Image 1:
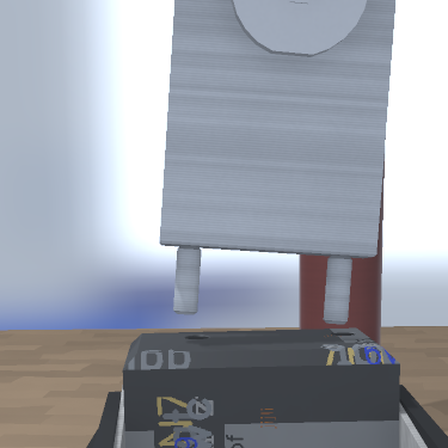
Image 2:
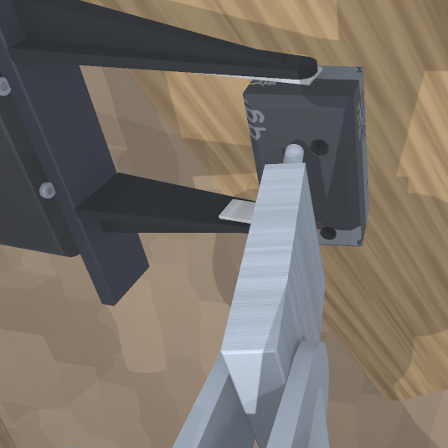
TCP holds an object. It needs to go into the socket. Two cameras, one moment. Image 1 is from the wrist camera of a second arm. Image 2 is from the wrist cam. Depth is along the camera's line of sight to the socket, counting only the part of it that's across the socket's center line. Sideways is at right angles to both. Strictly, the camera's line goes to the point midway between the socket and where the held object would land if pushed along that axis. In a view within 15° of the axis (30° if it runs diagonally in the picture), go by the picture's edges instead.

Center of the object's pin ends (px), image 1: (260, 319)
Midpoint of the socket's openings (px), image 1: (270, 335)
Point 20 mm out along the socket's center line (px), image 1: (269, 227)
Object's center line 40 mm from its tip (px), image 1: (275, 94)
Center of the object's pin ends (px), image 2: (302, 193)
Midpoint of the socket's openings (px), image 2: (324, 193)
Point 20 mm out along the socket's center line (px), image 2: (308, 242)
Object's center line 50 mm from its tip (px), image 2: (277, 363)
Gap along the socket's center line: 3.8 mm
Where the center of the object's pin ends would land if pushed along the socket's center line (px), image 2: (305, 185)
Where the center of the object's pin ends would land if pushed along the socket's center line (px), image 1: (260, 339)
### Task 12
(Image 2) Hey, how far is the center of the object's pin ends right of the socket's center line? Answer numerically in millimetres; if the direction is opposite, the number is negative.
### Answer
-5.0
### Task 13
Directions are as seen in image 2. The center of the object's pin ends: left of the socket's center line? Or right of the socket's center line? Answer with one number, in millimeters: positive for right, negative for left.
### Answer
-5.0
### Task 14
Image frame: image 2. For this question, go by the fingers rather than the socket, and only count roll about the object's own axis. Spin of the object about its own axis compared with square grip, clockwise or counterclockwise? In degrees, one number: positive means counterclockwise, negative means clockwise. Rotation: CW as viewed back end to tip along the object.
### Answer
+0.9
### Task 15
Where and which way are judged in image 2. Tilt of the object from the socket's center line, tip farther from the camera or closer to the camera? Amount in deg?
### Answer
Closer, 2.7°
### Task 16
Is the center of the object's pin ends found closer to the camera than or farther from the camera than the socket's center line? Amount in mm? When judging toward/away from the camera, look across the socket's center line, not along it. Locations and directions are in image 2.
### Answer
Closer, 0.5 mm
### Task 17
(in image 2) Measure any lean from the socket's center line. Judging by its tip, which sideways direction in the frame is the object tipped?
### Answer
Left
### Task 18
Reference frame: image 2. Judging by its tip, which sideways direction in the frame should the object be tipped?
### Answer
Right
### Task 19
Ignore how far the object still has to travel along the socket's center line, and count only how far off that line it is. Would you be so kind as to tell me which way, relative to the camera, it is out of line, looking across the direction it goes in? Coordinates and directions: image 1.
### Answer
Toward the camera
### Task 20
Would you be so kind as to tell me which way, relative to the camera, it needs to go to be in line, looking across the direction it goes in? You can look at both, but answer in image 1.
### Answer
Away from the camera
